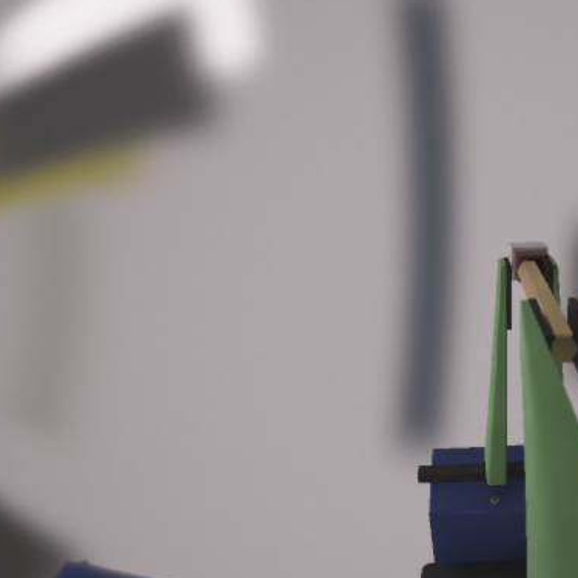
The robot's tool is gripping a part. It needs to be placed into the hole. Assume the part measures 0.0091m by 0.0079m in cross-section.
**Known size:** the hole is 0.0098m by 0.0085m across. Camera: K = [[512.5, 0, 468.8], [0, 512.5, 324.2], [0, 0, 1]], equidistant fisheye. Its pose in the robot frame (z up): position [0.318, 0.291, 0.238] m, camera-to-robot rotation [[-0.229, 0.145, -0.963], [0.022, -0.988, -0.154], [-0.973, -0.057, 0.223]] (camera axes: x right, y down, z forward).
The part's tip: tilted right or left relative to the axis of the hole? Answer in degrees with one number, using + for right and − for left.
1
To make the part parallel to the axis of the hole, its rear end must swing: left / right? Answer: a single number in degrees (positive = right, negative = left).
1
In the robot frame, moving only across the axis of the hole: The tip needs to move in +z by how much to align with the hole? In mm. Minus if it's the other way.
-2
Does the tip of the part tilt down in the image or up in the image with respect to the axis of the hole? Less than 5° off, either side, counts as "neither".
neither
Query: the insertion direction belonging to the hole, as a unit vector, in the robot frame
[-0.96, 0.13, 0.25]
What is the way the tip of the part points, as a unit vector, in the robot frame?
[-0.95, 0.20, 0.23]
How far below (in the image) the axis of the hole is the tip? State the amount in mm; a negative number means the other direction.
1
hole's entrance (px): (534, 268)
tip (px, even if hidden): (528, 270)
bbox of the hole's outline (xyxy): [523, 258, 545, 279]
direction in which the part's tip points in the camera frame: [0.00, -0.35, 0.94]
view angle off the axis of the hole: 13°
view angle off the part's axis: 16°
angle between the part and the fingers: 0°
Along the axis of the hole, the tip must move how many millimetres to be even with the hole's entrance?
Hard to tell when looking along the axis: about 0 to 14 mm. A side view would help.
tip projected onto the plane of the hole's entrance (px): (528, 270)
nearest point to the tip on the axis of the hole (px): (534, 268)
